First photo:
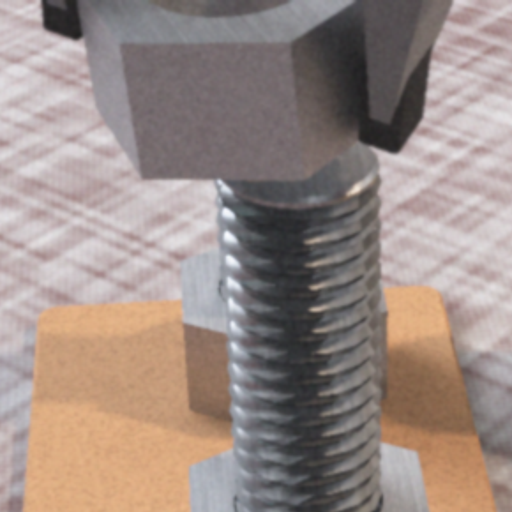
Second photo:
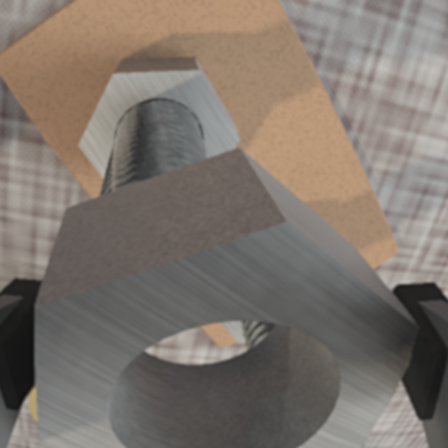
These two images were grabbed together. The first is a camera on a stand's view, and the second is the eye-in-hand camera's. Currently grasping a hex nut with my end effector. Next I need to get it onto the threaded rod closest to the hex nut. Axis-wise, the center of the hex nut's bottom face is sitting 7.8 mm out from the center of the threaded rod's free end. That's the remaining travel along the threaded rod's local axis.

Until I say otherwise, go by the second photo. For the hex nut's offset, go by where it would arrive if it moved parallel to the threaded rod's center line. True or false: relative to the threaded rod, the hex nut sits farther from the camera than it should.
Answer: False
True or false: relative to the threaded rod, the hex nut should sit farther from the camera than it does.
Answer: True
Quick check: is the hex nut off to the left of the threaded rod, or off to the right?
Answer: It's off to the right.
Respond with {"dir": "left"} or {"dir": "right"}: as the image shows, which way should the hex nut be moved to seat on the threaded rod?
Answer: {"dir": "left"}
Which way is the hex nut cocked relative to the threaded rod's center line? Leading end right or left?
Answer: left
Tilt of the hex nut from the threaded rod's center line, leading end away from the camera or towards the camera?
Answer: away
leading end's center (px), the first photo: (248, 110)
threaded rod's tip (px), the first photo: (299, 160)
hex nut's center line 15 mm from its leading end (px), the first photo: (236, 13)
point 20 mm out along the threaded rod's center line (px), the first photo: (295, 31)
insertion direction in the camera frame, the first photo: [0.01, 0.81, 0.58]
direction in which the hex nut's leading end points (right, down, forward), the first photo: [0.07, 0.79, 0.61]
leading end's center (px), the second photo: (202, 299)
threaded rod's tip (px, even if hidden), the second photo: (156, 283)
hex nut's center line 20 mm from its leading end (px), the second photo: (227, 408)
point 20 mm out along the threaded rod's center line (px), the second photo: (157, 382)
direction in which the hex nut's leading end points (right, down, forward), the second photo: [-0.21, -0.33, 0.92]
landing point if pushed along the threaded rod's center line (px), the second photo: (198, 267)
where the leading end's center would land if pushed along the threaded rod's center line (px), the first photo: (250, 159)
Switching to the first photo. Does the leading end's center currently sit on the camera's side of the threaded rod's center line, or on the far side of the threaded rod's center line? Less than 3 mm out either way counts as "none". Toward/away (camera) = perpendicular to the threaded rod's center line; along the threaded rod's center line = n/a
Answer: none
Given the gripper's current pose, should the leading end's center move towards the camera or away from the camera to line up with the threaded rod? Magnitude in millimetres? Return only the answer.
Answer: towards, 1 mm
